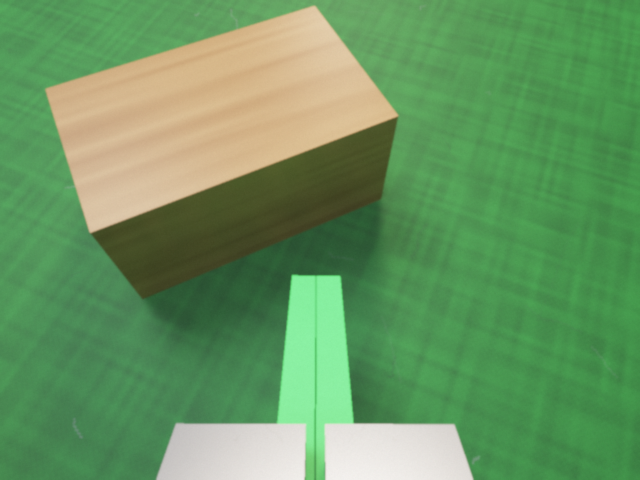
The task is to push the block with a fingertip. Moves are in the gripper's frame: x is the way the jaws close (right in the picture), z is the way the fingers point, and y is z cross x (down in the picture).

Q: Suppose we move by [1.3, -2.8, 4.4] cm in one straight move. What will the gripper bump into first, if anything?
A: The block

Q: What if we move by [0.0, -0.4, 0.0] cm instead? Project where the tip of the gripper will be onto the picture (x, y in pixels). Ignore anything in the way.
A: [316, 299]

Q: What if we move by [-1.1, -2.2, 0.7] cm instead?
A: [266, 207]

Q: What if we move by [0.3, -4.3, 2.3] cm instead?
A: [330, 93]
